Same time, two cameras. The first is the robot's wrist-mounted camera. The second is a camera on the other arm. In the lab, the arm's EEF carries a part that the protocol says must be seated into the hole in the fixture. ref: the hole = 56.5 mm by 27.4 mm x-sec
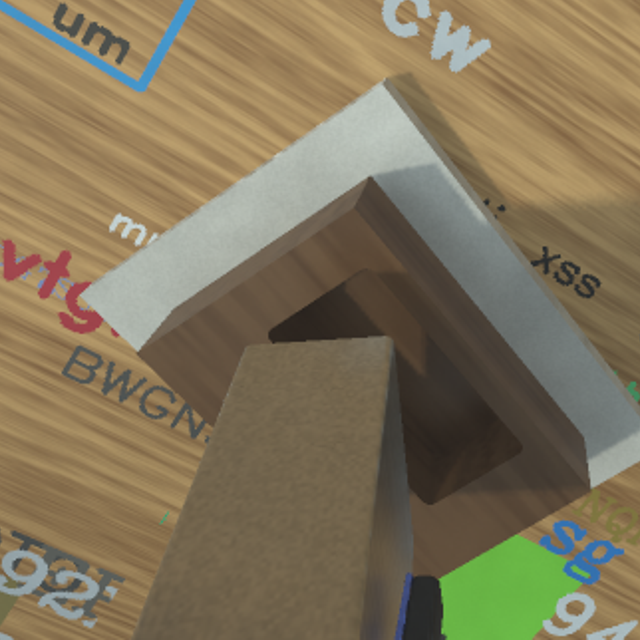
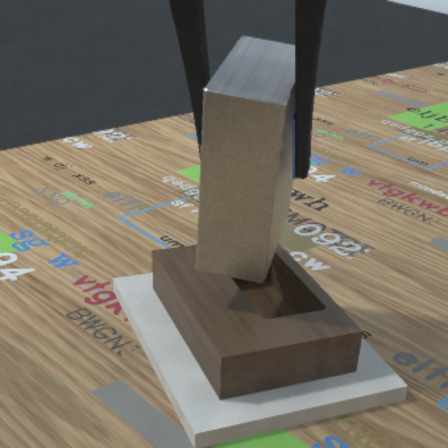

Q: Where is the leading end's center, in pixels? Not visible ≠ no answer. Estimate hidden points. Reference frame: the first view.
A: [336, 454]
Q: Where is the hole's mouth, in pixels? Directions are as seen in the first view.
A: [400, 393]
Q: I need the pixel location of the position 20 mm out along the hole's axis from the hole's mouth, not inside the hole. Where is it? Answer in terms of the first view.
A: [385, 457]
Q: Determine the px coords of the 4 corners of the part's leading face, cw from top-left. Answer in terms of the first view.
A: [246, 345], [391, 336], [411, 545], [288, 557]
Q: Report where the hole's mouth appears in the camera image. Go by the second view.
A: [267, 280]
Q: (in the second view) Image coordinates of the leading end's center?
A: [245, 240]
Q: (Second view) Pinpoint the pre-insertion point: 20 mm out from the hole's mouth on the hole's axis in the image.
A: [270, 235]
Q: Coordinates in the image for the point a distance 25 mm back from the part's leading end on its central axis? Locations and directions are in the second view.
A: [250, 182]
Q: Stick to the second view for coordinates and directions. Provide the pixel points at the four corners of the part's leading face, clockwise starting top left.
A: [229, 201], [287, 213], [262, 283], [196, 270]
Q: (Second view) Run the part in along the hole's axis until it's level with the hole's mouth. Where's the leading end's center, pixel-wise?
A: [243, 278]
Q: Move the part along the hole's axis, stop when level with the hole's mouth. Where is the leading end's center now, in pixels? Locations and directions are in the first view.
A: [353, 399]
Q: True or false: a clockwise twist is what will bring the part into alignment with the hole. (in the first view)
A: False
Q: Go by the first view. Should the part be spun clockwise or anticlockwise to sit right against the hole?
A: anticlockwise
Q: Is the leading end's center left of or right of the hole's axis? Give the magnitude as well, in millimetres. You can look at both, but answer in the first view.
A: 9.3 mm left
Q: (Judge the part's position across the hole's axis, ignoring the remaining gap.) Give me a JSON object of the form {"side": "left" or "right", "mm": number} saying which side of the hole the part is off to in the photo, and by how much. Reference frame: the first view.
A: {"side": "left", "mm": 9.3}
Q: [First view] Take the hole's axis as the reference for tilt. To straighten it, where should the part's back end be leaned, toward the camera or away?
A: It should be leaned toward the camera.
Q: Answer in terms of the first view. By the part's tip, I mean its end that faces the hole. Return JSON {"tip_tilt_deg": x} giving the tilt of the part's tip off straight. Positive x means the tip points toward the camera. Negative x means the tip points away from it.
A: {"tip_tilt_deg": 4}
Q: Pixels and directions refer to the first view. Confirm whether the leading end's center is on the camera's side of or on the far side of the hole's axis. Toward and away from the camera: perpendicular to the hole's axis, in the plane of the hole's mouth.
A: far side
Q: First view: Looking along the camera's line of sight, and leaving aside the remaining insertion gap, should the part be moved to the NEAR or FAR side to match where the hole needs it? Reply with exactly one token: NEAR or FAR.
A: NEAR
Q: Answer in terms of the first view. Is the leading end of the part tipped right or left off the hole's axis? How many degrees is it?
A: 5° left
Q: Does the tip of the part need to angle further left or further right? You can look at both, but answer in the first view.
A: Further right
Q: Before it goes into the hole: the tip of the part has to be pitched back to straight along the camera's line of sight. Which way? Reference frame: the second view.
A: Toward the lens
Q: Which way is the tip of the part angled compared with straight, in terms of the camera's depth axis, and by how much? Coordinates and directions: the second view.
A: Away from the camera, 6°
